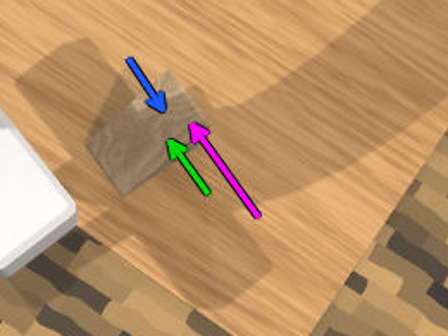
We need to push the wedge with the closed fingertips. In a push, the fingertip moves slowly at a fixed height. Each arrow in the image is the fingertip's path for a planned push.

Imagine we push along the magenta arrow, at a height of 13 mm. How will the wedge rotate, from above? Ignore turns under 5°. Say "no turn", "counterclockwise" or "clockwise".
counterclockwise
